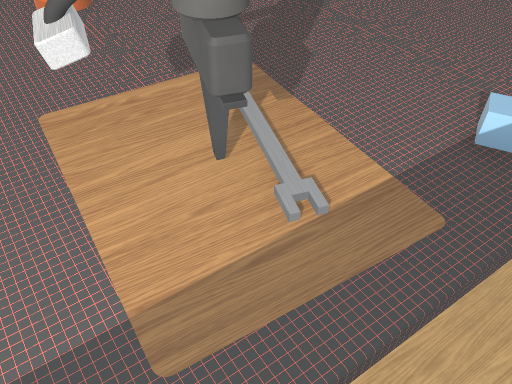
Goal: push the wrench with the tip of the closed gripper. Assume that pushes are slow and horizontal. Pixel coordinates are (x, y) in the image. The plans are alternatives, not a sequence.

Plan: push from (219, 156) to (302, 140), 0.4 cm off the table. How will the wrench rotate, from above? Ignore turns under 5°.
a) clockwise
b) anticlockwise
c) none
a

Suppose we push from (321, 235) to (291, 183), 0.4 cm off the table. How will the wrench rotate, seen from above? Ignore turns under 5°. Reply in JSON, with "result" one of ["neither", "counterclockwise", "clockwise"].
{"result": "neither"}

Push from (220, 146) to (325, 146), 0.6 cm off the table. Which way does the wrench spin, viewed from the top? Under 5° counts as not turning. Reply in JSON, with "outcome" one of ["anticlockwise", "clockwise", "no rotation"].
{"outcome": "clockwise"}

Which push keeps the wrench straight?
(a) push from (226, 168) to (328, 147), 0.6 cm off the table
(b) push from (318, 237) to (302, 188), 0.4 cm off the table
(b)
